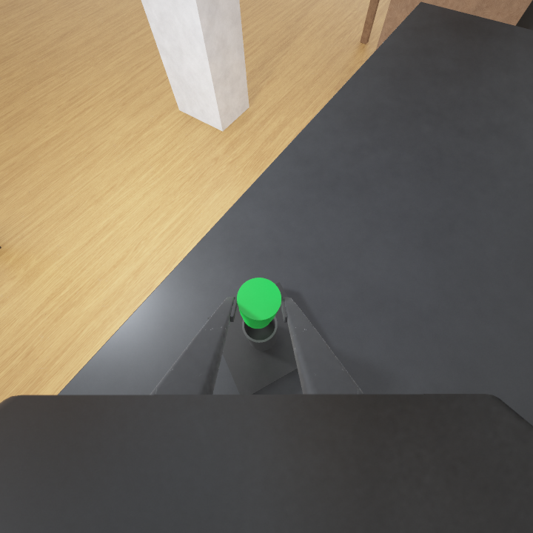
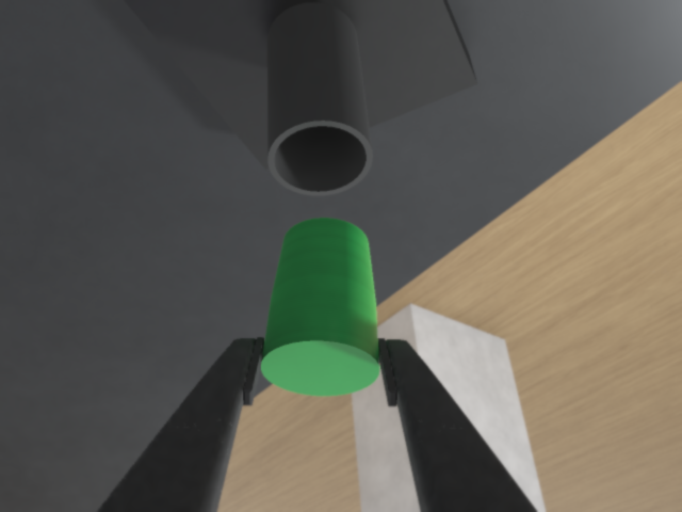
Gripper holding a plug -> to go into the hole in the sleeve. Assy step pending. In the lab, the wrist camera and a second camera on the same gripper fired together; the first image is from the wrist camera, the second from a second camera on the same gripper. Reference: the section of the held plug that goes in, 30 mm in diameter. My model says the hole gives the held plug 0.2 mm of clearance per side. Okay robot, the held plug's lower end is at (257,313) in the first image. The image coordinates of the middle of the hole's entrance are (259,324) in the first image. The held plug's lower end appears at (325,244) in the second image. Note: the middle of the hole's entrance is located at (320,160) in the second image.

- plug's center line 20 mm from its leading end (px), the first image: (258,307)
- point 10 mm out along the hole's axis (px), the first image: (259,322)
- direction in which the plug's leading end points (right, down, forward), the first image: [-0.06, 0.43, 0.90]
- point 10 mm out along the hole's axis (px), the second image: (322,182)
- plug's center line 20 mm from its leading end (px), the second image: (323,300)
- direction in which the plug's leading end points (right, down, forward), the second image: [0.02, -0.80, 0.59]
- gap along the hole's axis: 34.0 mm
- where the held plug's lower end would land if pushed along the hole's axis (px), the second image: (320,164)
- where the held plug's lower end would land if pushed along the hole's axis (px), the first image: (259,322)
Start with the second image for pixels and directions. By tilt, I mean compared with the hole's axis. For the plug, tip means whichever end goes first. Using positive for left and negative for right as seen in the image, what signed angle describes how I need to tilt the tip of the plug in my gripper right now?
5°
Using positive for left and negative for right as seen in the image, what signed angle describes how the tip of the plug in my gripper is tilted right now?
-5°
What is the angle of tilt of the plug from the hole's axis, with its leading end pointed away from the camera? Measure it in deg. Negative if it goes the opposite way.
0
